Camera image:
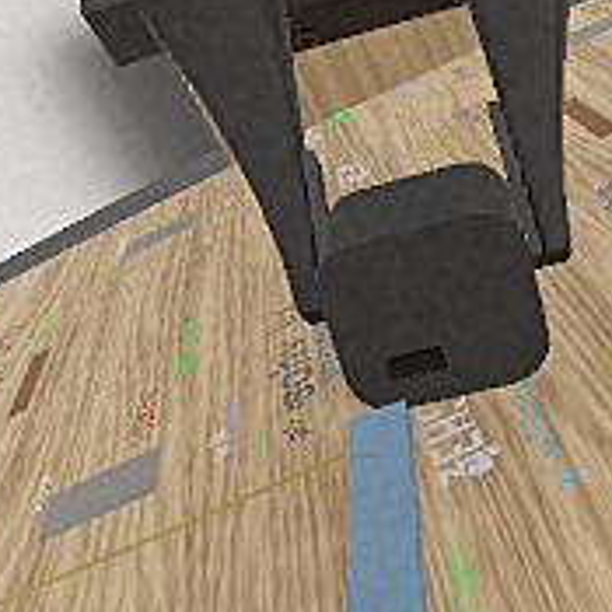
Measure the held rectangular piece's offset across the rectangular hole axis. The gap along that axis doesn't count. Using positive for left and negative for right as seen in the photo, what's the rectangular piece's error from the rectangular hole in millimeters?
+4.7 mm
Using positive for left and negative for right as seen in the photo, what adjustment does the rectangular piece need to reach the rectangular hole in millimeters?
-4.7 mm
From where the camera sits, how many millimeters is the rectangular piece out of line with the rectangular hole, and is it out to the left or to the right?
4.7 mm, to the left
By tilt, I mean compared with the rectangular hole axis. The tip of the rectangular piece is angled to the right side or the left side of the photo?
It is angled to the left side.
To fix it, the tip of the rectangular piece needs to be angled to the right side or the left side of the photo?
It needs to be angled to the right side.
